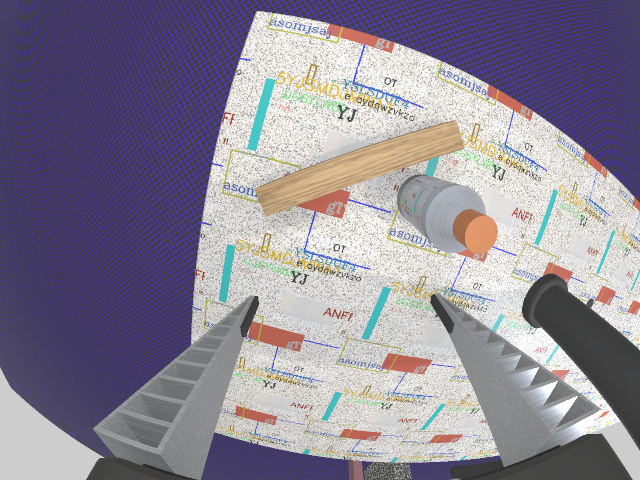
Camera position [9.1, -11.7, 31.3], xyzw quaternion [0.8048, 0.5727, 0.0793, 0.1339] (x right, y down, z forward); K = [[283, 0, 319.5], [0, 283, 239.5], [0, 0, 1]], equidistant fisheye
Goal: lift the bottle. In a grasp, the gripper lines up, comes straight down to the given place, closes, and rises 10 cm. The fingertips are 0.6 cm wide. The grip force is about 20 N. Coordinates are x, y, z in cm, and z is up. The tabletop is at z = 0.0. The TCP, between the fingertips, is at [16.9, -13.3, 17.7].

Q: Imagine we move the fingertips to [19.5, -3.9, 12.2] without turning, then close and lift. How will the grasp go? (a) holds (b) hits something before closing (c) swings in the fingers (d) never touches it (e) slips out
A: d
